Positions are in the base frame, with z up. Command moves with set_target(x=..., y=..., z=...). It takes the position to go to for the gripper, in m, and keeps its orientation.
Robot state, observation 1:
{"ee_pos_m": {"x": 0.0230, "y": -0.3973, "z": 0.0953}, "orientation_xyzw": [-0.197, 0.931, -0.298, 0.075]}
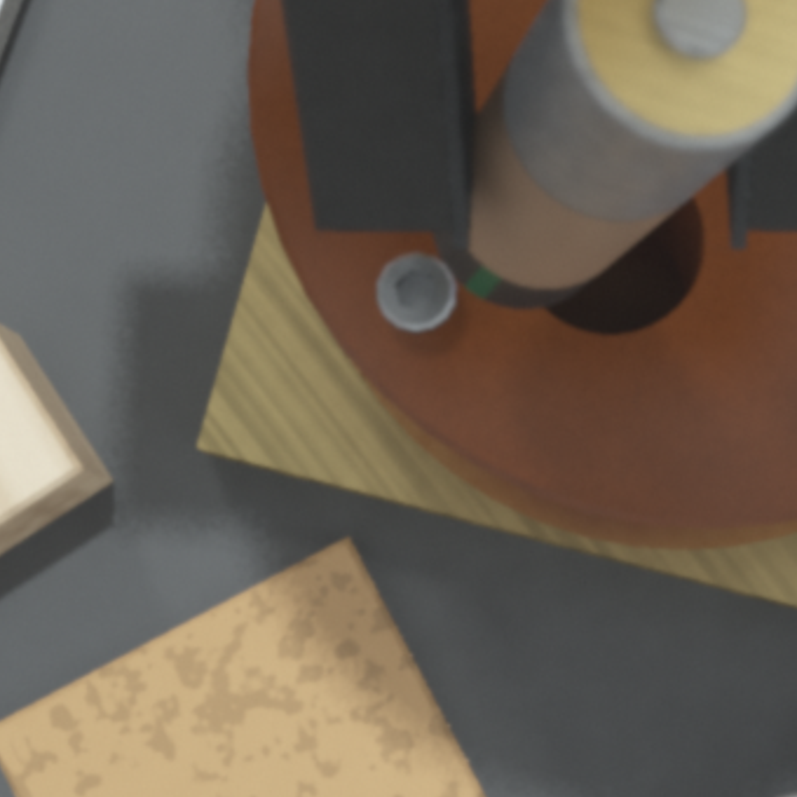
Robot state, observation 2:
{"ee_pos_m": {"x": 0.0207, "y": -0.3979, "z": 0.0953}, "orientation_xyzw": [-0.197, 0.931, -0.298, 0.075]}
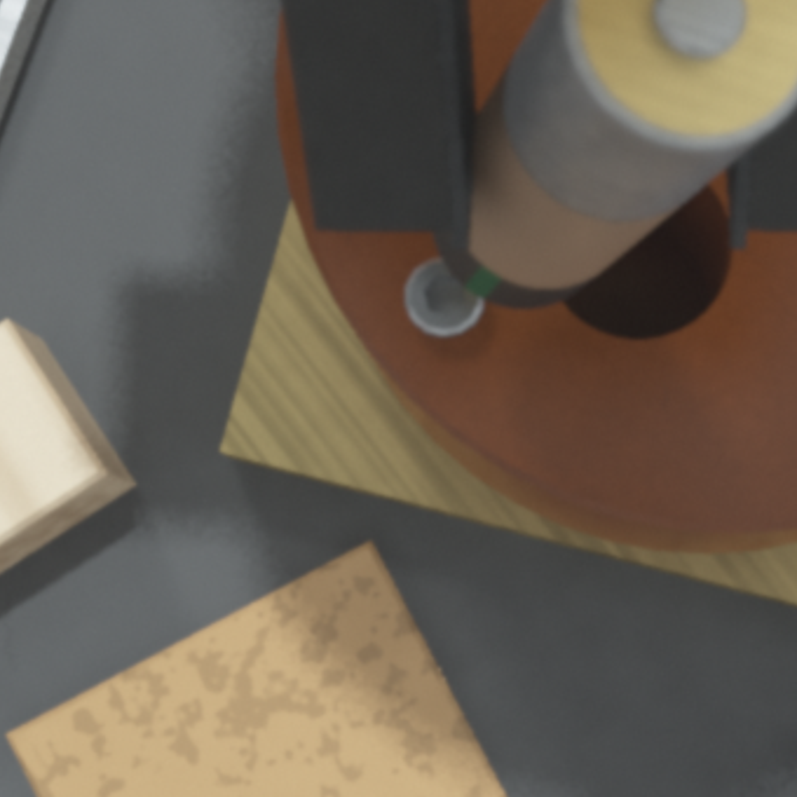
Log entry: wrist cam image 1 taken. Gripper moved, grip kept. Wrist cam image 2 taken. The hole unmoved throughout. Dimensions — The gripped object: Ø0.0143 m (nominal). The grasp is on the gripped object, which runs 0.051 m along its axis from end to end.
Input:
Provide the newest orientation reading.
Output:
[-0.197, 0.931, -0.298, 0.075]
